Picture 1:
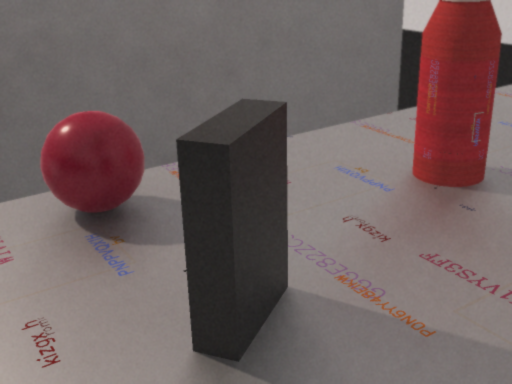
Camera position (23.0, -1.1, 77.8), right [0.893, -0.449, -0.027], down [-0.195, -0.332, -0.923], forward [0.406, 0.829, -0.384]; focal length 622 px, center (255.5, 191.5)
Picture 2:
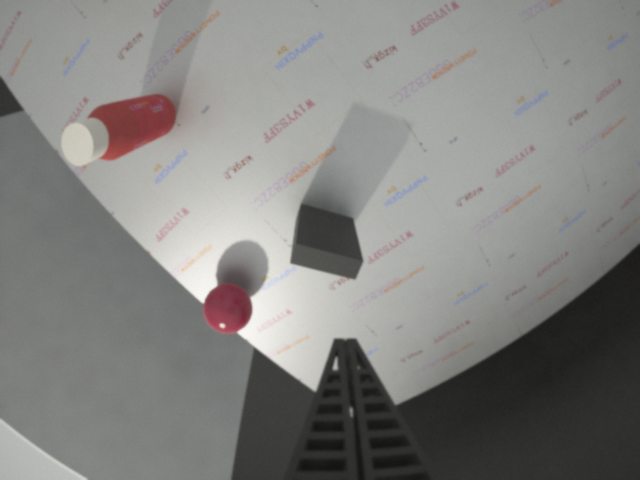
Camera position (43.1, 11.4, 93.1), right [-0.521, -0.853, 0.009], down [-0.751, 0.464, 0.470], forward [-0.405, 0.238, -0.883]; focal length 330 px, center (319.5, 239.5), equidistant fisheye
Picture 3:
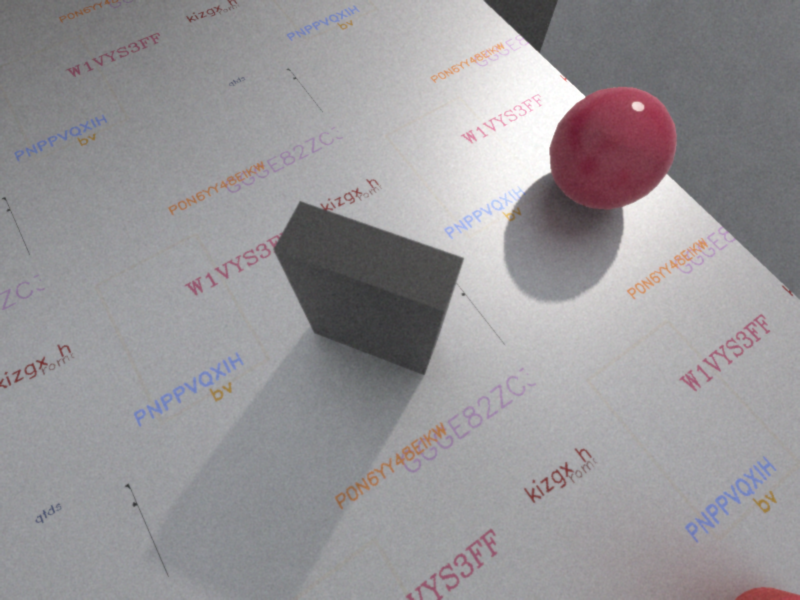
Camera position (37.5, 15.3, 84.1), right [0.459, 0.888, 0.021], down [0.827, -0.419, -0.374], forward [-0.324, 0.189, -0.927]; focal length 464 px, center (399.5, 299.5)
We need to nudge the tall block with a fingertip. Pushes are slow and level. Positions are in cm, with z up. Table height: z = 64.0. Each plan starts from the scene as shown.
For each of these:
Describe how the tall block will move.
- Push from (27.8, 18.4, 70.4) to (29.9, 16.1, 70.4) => It starts to tip over.
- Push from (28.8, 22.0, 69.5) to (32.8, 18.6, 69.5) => It starts to tip over.
